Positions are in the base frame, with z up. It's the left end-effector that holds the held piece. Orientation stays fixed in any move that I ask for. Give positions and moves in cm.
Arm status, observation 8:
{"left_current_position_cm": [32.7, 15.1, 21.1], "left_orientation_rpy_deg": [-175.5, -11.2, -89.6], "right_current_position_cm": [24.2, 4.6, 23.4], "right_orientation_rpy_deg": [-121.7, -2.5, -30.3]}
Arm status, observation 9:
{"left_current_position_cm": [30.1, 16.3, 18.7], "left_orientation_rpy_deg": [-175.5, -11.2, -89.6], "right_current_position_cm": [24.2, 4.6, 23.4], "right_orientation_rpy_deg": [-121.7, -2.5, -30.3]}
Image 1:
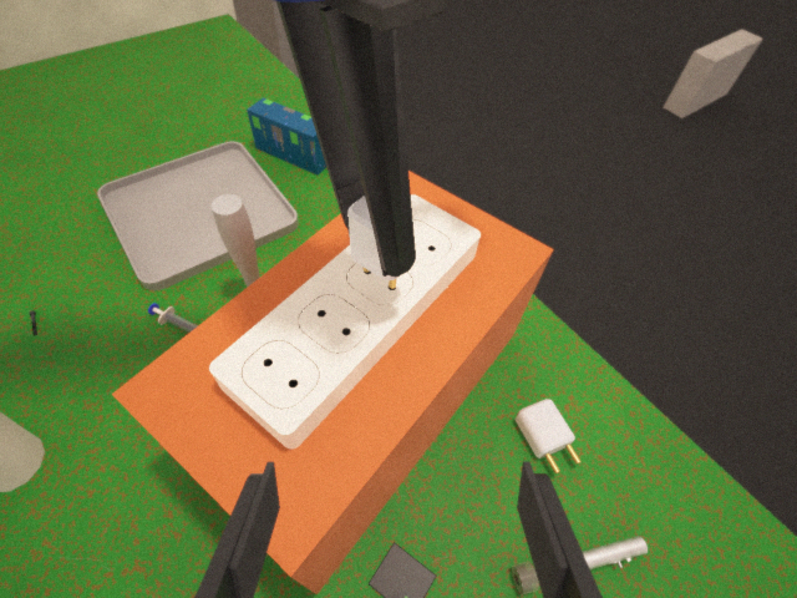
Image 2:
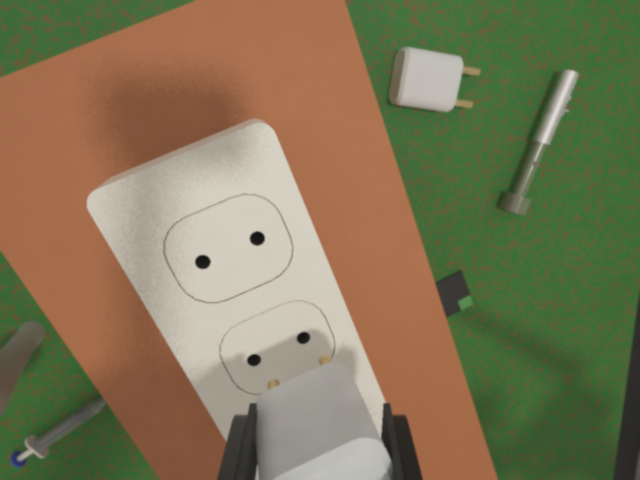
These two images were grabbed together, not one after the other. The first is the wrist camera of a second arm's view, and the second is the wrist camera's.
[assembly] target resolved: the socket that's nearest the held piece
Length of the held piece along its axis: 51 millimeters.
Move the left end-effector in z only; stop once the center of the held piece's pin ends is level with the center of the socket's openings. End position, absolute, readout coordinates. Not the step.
[30.1, 16.3, 17.7]

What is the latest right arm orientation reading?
[-121.7, -2.5, -30.3]
